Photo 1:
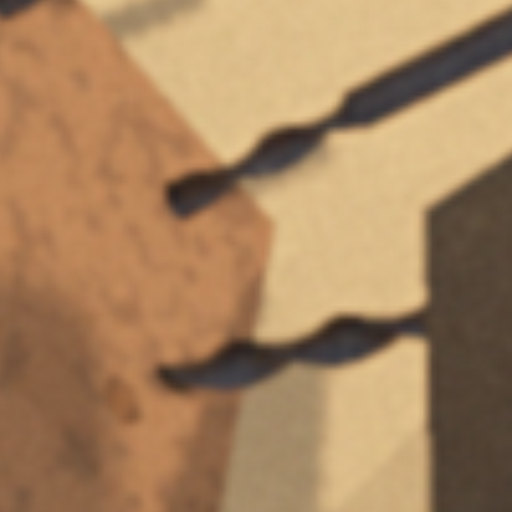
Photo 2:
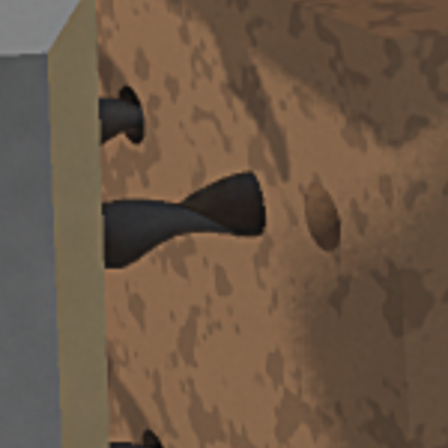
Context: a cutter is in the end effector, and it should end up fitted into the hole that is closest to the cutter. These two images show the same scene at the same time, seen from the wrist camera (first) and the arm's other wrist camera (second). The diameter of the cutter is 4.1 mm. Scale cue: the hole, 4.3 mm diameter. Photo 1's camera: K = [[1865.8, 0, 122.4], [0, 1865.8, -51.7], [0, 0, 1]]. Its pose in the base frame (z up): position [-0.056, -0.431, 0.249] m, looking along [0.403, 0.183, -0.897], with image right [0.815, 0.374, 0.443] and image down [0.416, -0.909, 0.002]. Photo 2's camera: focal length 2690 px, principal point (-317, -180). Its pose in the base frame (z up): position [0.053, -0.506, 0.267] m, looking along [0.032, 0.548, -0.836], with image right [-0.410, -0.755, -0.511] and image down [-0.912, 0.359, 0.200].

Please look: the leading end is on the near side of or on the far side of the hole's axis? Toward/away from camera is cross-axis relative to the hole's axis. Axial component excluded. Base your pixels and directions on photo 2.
far side

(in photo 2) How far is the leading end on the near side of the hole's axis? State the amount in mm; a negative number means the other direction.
-1.2

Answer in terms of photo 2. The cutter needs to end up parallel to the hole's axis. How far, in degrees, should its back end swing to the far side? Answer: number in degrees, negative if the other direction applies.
11

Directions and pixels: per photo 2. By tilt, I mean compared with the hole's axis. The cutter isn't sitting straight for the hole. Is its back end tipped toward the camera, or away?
Toward

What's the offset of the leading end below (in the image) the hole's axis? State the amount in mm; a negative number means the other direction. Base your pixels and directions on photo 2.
-1.7

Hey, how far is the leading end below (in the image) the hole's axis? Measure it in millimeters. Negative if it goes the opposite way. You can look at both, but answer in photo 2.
-1.7
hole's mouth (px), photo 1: (123, 400)
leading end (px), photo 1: (169, 379)
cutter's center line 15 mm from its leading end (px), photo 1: (319, 344)
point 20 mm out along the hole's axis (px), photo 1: (324, 309)
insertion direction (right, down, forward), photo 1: [-0.77, 0.46, 0.46]
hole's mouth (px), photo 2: (322, 218)
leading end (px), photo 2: (255, 203)
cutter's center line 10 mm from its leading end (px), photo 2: (124, 232)
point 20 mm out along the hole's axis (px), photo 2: (24, 279)
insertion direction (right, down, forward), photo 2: [0.95, -0.14, 0.28]
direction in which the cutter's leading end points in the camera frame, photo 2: [0.88, -0.11, 0.46]
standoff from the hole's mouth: 3.6 mm
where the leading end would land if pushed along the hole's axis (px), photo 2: (306, 192)
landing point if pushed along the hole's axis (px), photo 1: (135, 394)
